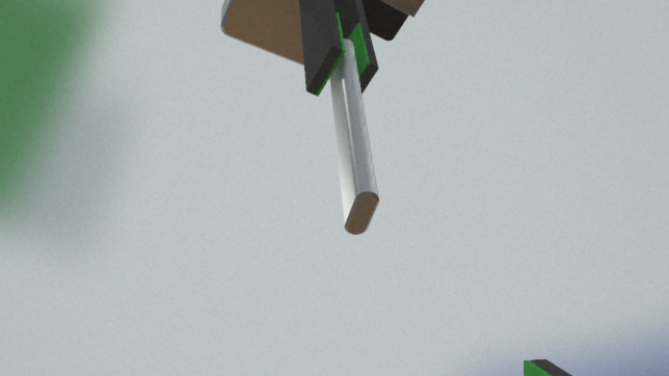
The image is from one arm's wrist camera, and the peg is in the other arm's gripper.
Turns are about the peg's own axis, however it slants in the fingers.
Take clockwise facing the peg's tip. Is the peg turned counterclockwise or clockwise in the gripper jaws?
Counterclockwise
